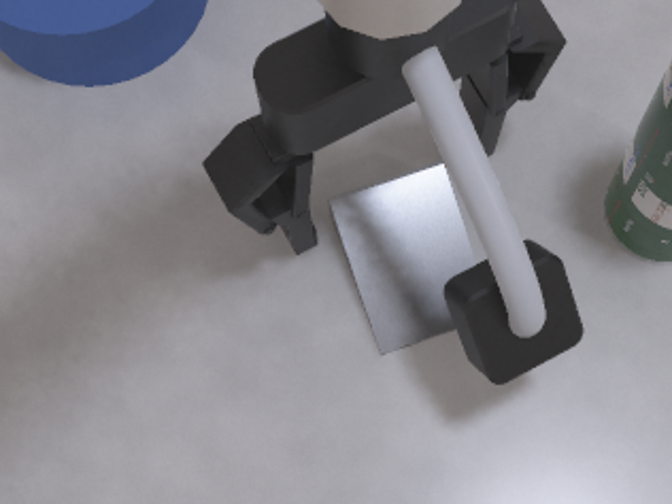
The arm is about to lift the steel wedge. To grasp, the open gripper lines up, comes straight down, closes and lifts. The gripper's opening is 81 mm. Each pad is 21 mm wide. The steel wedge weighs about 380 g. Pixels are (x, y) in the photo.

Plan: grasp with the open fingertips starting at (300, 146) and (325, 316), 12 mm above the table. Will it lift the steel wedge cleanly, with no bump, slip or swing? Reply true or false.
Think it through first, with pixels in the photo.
Way in: clear.
The fingers overlap it by 10 mm from their tips.
They only catch its edge, so the first finger pushes it aside.
Answer: false
